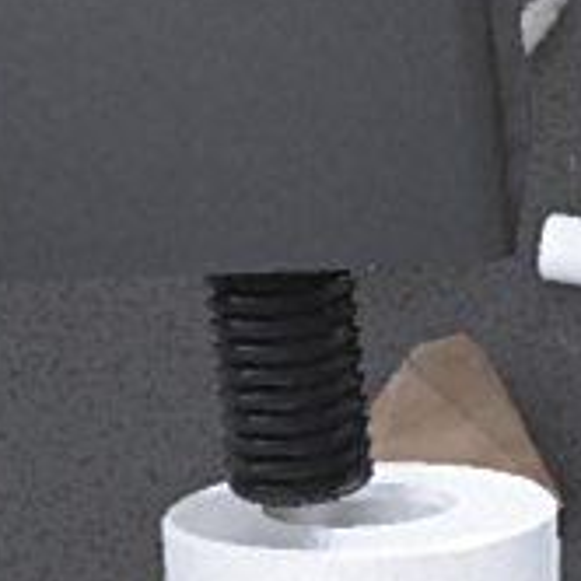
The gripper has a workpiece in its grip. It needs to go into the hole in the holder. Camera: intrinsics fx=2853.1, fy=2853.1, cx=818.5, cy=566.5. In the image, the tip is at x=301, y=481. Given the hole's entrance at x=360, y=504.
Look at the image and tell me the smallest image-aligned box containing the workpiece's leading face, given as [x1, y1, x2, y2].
[228, 456, 374, 508]

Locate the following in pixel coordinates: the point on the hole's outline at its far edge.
x=358, y=486

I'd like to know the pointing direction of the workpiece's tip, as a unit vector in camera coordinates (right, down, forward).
[0.02, 0.92, 0.39]

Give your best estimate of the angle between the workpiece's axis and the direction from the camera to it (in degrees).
69°

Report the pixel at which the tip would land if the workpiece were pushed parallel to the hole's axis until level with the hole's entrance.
x=303, y=509

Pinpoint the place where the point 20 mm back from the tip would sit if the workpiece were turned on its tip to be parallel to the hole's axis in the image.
x=279, y=102

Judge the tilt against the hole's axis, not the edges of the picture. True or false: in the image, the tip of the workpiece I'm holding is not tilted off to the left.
True

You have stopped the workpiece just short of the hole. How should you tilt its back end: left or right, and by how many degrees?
Right, 2°

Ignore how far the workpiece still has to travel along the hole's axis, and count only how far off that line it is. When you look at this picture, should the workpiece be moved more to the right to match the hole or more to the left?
right

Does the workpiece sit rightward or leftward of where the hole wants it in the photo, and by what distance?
Leftward, 3.0 mm

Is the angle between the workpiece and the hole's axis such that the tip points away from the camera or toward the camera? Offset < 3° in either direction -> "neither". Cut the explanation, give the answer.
away

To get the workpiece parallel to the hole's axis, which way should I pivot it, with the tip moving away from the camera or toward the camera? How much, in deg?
toward, 8°

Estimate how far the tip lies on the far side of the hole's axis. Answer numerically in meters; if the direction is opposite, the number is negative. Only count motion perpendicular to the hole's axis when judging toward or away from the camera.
-0.0004
